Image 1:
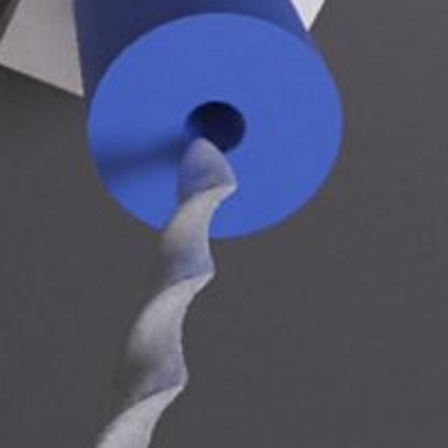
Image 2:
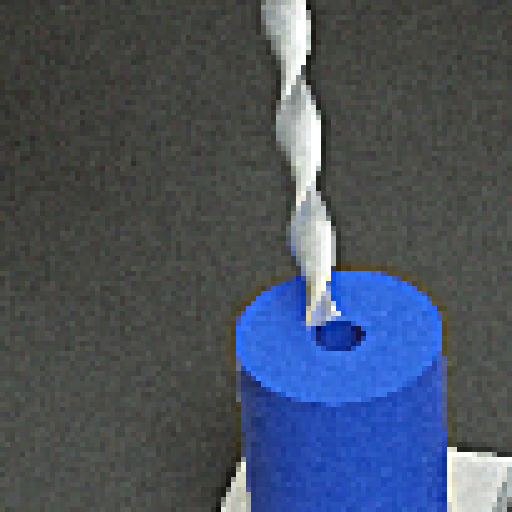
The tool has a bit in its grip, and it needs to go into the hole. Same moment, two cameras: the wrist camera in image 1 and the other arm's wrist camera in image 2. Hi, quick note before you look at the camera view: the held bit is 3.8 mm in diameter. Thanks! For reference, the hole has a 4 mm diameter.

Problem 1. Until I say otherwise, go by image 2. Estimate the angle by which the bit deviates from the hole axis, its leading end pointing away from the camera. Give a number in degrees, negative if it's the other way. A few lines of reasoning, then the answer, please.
Leading end at (320, 319)
20 mm back along its center line: (293, 93)
If it were straight, that would be at (308, 127)
The difference has a component of 43.9 px farther from the camera
At about 7.59 px/mm, that's 43.9 / 7.59 = 5.8 mm
Its rear end leans asin(5.8 / 20) = 17° that way, so its leading end points closer to the camera
Answer: -17
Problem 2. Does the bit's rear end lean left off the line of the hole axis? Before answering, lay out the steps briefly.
Leading end at (320, 319)
20 mm back along its center line: (293, 93)
If it were straight, that would be at (308, 127)
The difference has a component of 12.9 px left
At about 12.77 px/mm, that's 12.9 / 12.77 = 1.0 mm
Its rear end leans asin(1.0 / 20) = 3° that way, so its leading end points right
Answer: Yes
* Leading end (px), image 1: (212, 160)
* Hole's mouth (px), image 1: (214, 128)
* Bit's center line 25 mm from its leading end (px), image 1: (136, 420)
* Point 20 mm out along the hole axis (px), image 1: (272, 317)
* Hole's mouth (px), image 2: (339, 335)
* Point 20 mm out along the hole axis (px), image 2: (327, 145)
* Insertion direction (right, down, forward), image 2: [-0.08, 0.76, 0.64]
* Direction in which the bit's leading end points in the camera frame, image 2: [0.03, 0.91, 0.41]
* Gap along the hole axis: 1.7 mm
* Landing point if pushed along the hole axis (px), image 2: (321, 334)
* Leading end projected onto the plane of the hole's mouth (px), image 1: (208, 147)
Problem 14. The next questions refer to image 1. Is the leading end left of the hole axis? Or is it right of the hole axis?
Left
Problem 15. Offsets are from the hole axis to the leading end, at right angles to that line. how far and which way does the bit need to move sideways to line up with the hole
0.7 mm right
